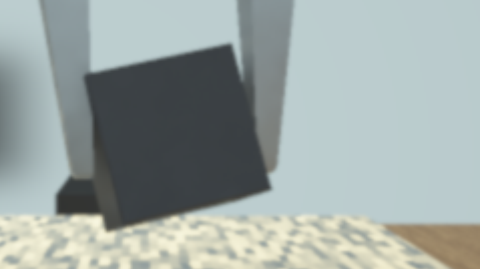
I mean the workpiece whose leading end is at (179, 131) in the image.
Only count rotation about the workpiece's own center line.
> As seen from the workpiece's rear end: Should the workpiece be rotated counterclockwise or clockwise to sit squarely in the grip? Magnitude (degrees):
counterclockwise, 11.6°

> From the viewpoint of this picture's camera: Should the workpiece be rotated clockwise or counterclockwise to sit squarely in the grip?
clockwise
